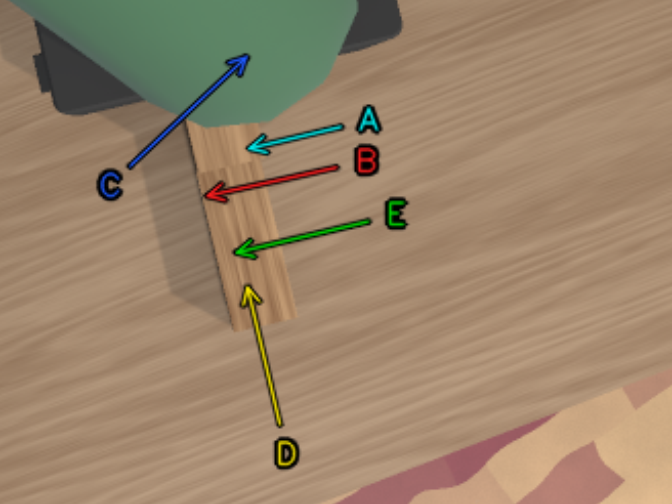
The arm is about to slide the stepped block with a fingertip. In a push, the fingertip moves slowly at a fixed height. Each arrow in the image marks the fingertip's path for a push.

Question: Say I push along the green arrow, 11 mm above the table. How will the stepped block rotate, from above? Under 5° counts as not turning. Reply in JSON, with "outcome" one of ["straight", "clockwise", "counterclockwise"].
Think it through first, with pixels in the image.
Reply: The push goes from [368, 221] to [236, 252].
In the image, it goes mostly left.
The center of mass is at [231, 180].
The push's line passes below the center of mass.
Pushing left, below the center of mass, turns it clockwise.
Answer: {"outcome": "clockwise"}
